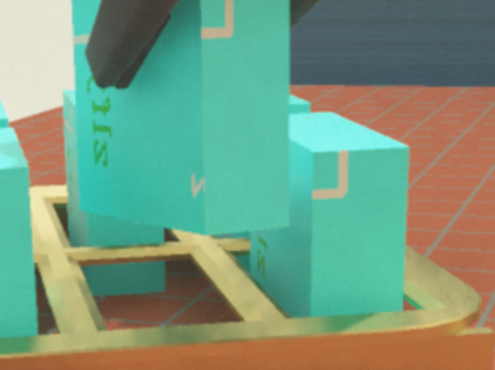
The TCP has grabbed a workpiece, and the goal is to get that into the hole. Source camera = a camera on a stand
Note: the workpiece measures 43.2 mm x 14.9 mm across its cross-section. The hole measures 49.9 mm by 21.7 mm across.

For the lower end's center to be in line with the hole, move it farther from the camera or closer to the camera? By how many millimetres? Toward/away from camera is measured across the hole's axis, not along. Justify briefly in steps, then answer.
Lower end at (177, 218), hole at (154, 282)
Gap along the axis ≈ 11.8 mm
Pushed straight in, it lands at (178, 287)
Its miss has a component of 5.4 px closer to the camera
Scale that way ≈ 1.48 px/mm
Offset = 5.4 / 1.48 = 3.6 mm
Final answer: farther, 3.6 mm

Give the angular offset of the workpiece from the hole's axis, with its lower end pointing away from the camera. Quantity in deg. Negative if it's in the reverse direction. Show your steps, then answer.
If it were straight, the workpiece would be seen about 78° from end-on
It's seen about 83° from end-on
Its back end leans 83 - 78 = 5° farther from the camera, so its lower end points closer to the camera
Final answer: -5

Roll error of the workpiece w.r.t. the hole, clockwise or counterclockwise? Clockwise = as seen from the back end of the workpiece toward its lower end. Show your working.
Across its lower end, its midline runs from (136, 221) to (216, 214)
Matched to the hole, that would run from (132, 220) to (221, 215)
So it's rolled about 20° counterclockwise
Final answer: counterclockwise
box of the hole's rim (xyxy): [76, 247, 248, 326]
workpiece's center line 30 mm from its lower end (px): (172, 28)
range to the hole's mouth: 22.9 cm
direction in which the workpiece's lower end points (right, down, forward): [0.03, 0.96, 0.26]
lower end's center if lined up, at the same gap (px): (152, 214)
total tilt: 5 deg
